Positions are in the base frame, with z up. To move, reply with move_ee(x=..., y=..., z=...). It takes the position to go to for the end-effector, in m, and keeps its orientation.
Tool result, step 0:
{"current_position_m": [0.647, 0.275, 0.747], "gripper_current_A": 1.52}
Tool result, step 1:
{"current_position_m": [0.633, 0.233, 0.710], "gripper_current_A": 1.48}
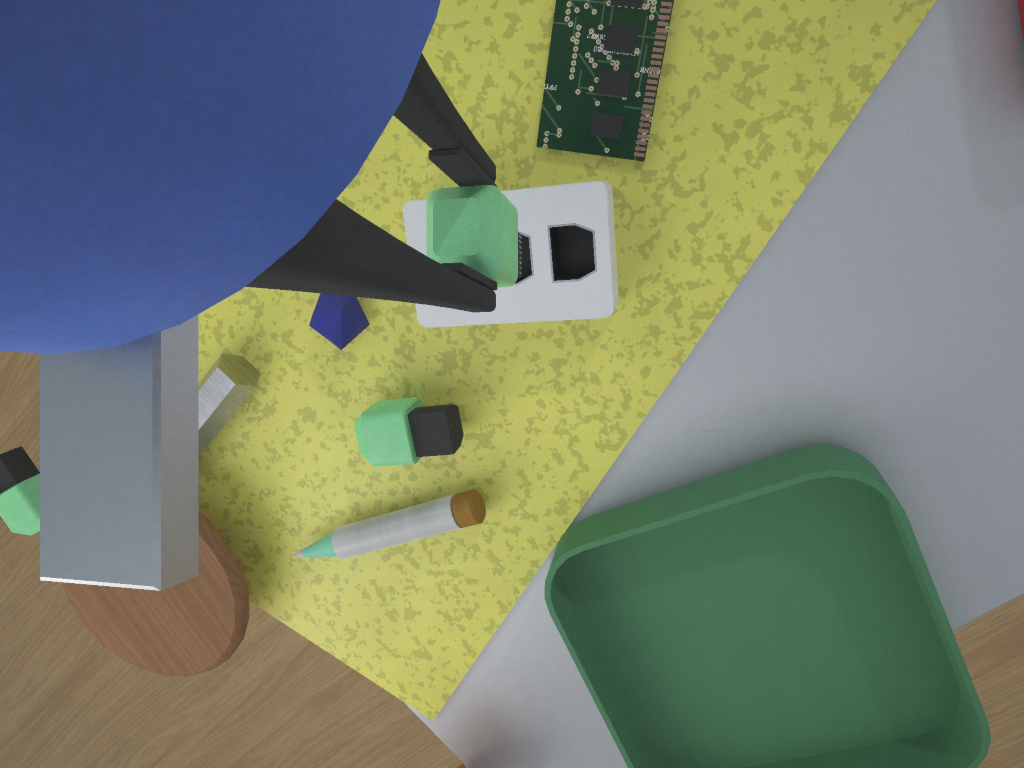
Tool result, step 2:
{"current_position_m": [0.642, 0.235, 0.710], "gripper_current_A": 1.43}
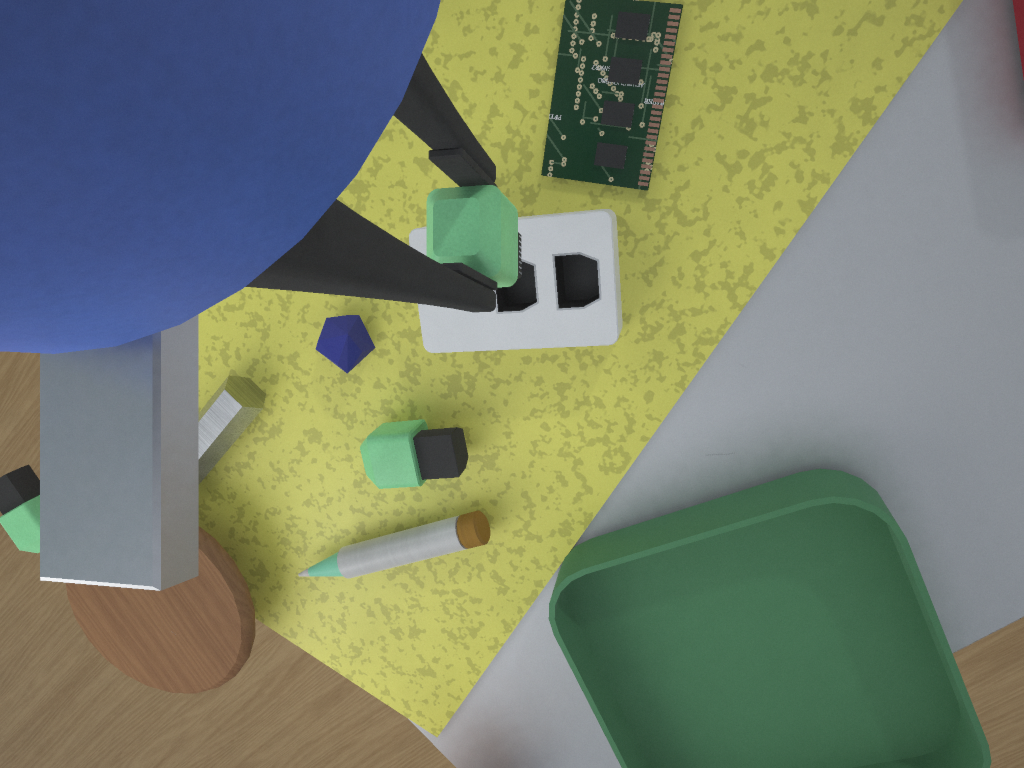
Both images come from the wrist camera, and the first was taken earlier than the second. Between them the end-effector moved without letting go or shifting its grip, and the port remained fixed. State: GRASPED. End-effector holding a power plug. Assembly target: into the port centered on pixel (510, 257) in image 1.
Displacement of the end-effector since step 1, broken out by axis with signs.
[0.009, 0.002, 0.000]
